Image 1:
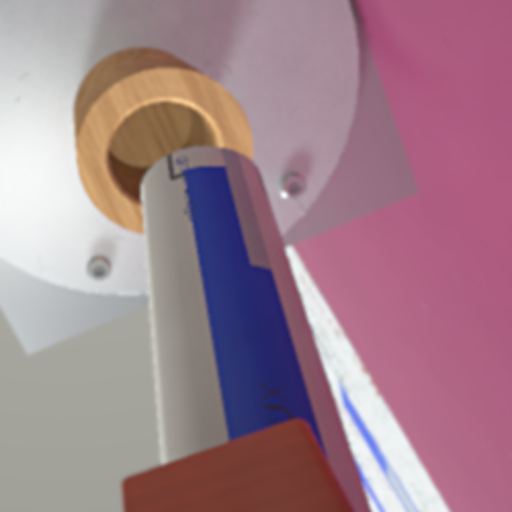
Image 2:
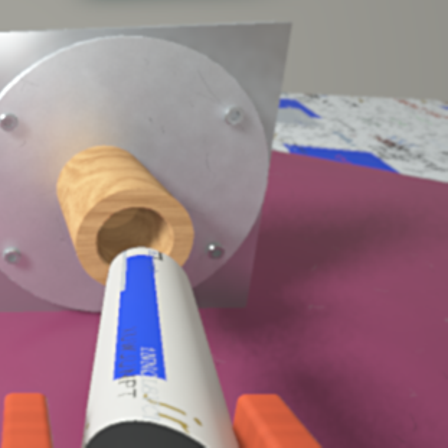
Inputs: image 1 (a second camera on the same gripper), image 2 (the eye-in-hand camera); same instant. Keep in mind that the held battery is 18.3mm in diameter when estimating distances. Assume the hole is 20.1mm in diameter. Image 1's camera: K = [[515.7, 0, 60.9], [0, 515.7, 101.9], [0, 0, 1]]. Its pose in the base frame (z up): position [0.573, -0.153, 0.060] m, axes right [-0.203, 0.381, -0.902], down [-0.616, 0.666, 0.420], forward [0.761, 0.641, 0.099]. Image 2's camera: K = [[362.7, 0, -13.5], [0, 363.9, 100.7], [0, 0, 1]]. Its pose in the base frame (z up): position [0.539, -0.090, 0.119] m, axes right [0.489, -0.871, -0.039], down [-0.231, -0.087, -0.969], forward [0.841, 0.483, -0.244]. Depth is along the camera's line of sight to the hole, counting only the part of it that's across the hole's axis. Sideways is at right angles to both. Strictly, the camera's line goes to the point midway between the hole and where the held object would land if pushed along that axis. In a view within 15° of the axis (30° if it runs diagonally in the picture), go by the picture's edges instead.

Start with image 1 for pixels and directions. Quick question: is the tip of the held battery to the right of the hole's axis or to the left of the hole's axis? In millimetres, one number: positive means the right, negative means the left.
+3.0
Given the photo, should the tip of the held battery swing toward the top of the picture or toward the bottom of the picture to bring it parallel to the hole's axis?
down
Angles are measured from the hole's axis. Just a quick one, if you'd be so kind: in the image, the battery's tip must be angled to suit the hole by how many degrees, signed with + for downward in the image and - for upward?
+25°
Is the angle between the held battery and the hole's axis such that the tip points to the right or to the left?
right
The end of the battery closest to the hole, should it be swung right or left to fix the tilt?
It should be swung left.
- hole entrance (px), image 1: (164,155)
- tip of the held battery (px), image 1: (200,187)
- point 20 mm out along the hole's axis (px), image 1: (191,200)
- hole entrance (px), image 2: (134,241)
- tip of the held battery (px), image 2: (147,285)
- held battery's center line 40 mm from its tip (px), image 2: (157,422)
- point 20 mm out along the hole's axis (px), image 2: (168,297)
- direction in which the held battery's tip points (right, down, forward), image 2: [0.38, 0.00, 0.93]
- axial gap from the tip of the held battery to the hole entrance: 13.7 mm
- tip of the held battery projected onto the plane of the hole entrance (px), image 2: (127,249)
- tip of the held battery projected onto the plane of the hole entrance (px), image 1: (180,158)
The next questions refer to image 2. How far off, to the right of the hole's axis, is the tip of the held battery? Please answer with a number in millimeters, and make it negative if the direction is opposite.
-2.7
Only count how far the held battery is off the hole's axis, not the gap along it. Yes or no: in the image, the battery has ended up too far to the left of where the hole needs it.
Yes
